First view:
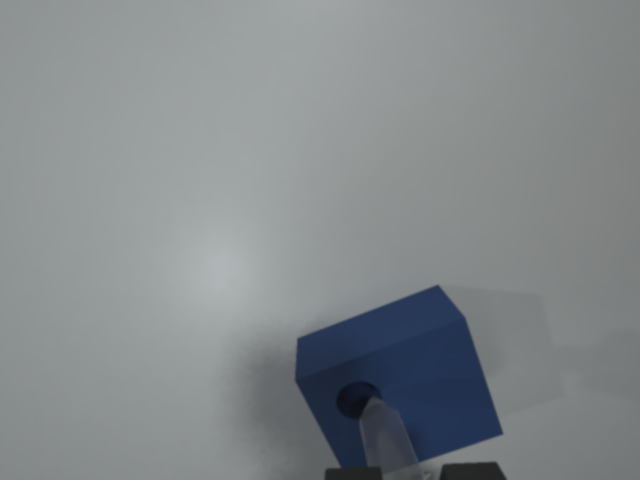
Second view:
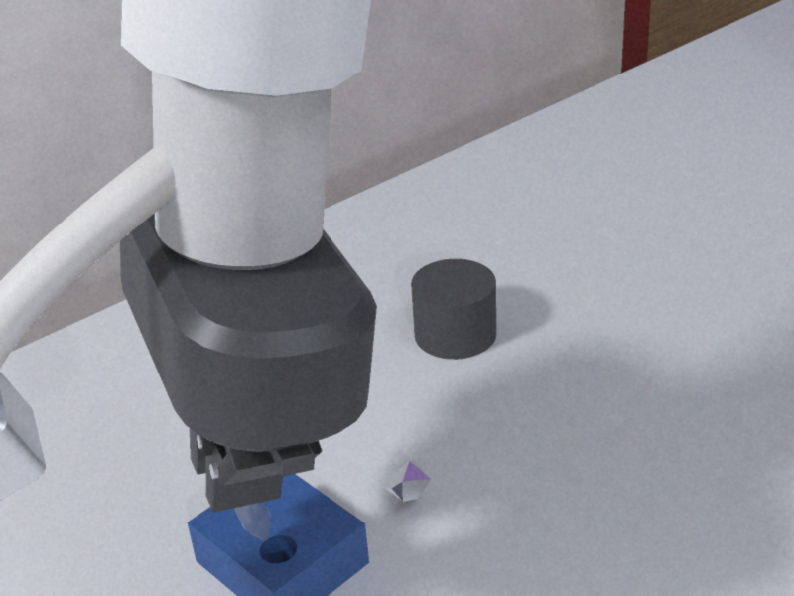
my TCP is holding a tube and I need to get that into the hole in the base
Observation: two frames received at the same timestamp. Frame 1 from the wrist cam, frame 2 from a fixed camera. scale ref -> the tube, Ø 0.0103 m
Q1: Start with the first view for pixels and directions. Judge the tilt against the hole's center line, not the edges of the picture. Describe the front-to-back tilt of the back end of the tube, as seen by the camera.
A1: Leaning toward the camera
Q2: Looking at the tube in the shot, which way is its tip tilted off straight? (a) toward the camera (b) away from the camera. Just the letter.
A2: b
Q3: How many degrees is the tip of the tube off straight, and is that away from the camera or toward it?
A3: 10.4°, away from the camera
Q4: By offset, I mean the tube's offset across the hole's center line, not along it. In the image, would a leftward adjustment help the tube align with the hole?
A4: Yes
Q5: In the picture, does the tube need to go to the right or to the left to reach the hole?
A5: It needs to go to the left.
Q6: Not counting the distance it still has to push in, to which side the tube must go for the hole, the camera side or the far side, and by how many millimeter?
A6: To the far side, 2.5 mm.
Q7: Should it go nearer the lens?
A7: No
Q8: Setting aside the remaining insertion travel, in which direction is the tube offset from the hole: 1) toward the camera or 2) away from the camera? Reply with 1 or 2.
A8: 1
